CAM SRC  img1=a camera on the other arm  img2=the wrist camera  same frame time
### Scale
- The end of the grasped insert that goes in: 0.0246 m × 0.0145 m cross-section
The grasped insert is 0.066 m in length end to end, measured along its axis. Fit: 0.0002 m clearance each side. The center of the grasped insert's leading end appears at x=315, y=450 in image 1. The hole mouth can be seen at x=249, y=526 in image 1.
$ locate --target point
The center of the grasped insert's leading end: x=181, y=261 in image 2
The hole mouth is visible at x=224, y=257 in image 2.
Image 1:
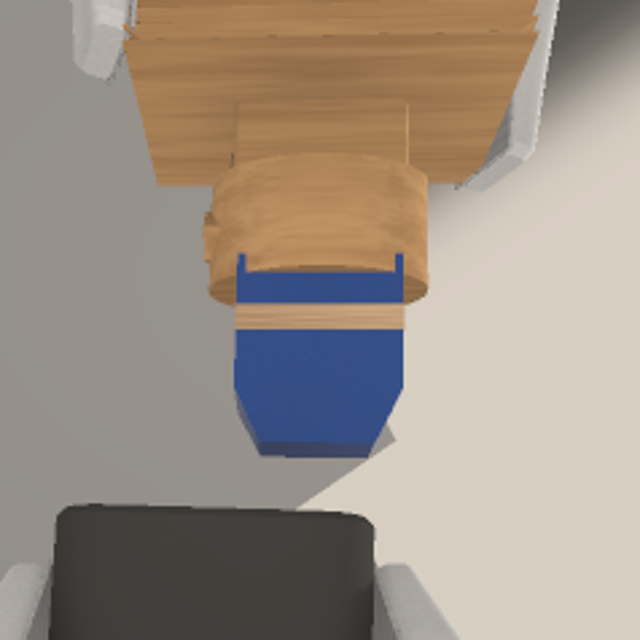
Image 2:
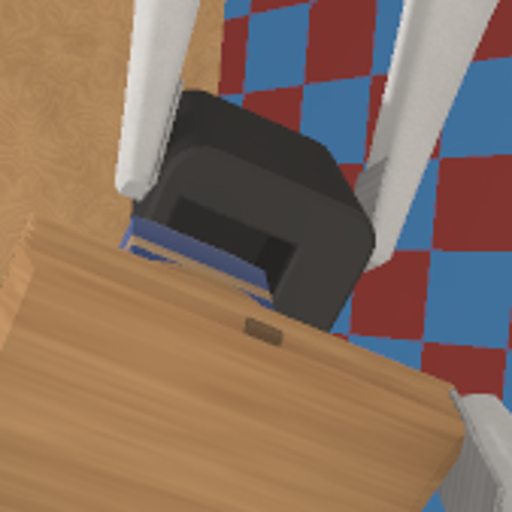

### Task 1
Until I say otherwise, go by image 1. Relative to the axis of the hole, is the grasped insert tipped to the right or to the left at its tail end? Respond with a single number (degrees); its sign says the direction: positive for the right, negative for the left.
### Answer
-1

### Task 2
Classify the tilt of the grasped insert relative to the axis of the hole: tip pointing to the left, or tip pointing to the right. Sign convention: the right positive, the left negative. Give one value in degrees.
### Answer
+1

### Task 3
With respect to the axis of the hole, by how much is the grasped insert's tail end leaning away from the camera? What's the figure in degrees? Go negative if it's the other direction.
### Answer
+1

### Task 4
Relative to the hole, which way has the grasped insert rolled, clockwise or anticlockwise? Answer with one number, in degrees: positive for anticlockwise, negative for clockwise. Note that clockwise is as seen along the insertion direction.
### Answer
-1

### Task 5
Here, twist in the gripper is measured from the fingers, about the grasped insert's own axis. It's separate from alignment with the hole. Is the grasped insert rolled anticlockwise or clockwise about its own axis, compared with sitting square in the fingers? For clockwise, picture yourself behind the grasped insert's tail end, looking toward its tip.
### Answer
Clockwise
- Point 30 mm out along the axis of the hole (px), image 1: x=256, y=337
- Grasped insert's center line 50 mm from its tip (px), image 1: x=319, y=148
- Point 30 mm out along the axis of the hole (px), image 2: x=235, y=324
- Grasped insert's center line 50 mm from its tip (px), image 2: x=190, y=406
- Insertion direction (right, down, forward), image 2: [-0.05, -0.47, 0.88]
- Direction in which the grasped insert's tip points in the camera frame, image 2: [-0.05, -0.48, 0.87]
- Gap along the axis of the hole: 12.1 mm
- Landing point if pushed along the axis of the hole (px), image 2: x=179, y=238
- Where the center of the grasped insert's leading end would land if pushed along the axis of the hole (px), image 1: x=313, y=528

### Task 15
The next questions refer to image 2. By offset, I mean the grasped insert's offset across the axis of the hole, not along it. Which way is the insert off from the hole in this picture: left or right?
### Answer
left

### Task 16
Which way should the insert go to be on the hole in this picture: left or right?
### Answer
right
